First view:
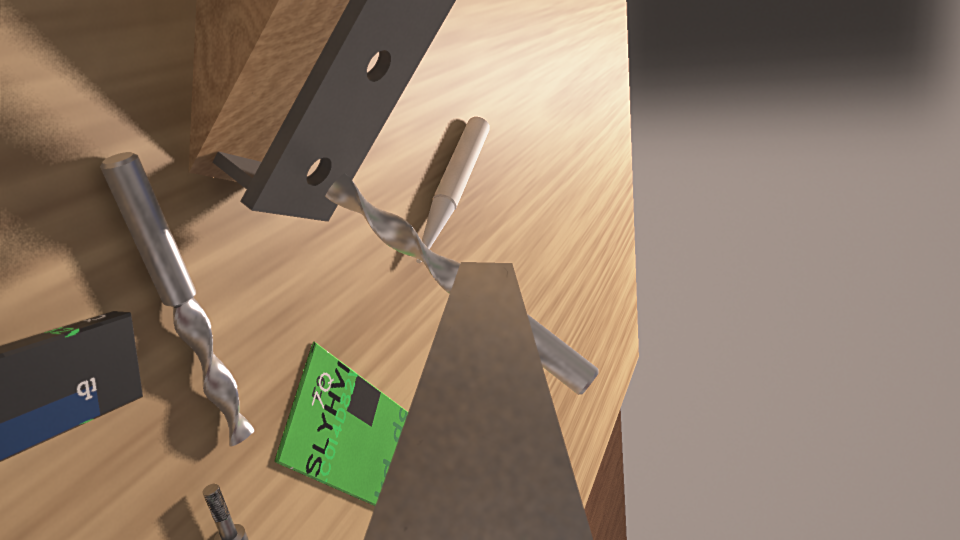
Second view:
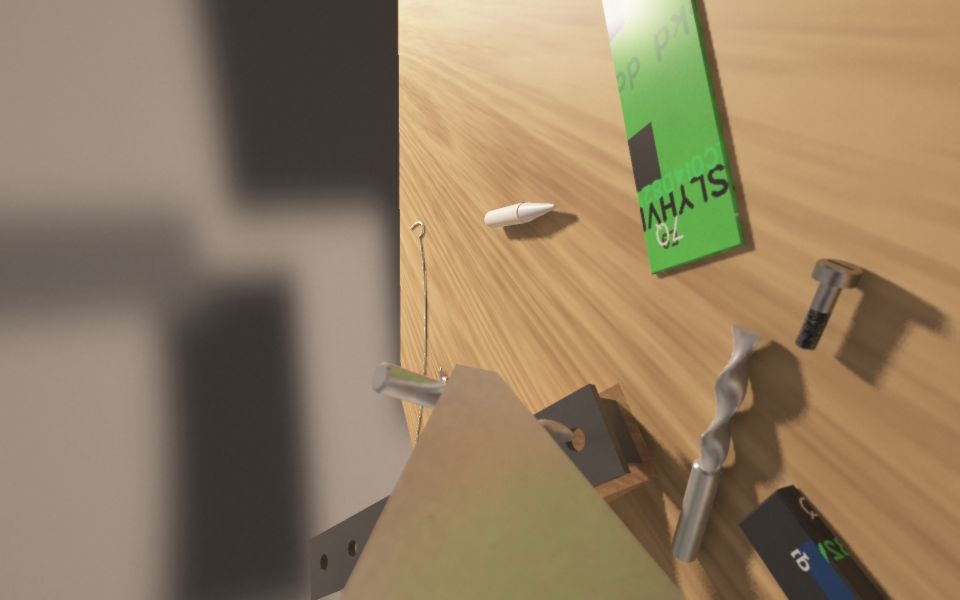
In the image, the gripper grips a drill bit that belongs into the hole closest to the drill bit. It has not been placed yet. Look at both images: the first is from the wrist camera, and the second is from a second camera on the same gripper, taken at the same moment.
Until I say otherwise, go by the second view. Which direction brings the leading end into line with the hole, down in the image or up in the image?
Down

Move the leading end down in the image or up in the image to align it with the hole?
Down

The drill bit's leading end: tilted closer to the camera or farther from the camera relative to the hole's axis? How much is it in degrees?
0.4° closer

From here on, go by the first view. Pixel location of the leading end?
(335, 185)

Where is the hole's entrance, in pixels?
(319, 171)

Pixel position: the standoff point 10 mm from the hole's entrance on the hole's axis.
(348, 193)

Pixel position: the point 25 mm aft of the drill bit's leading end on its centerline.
(415, 247)

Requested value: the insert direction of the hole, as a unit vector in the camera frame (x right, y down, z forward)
[-0.76, -0.56, 0.32]

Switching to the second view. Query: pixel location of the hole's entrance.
(575, 439)

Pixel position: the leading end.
(566, 436)

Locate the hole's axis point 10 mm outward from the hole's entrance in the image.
(557, 438)

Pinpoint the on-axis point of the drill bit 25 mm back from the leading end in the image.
(517, 421)

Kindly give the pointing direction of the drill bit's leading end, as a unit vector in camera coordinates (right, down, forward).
[0.69, 0.37, 0.62]

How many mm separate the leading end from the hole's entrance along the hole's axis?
5.3 mm

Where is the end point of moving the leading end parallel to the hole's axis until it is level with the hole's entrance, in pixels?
(575, 437)

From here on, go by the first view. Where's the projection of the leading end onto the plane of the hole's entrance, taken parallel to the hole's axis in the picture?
(320, 173)

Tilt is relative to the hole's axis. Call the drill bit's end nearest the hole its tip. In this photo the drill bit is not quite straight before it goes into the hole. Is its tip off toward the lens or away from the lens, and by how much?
Toward the lens, 8.7°

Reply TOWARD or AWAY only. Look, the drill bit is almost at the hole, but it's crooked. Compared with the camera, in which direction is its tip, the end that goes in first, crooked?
TOWARD

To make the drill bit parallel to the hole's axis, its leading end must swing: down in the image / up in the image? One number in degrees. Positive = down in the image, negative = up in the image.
+1.1
